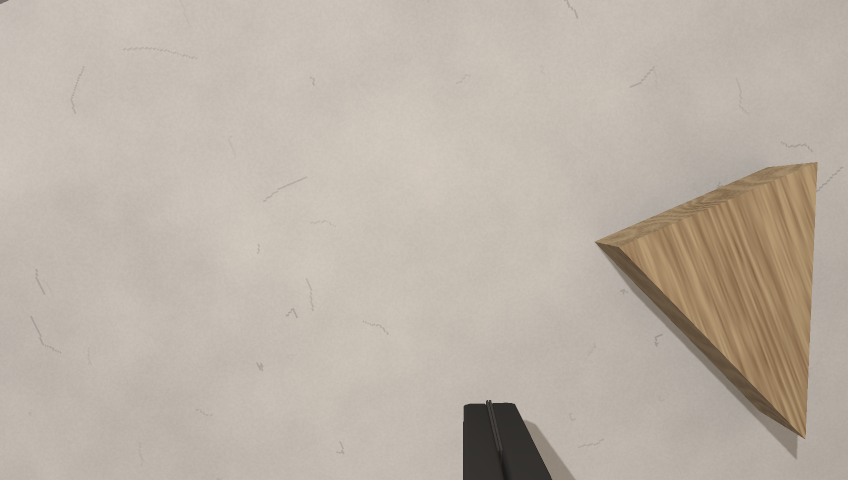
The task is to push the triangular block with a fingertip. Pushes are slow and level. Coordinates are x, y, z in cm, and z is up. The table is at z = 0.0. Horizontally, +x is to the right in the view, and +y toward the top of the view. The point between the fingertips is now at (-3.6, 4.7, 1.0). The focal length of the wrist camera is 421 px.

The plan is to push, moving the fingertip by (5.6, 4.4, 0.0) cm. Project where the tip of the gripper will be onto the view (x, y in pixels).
(687, 266)

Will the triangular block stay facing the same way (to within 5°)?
No
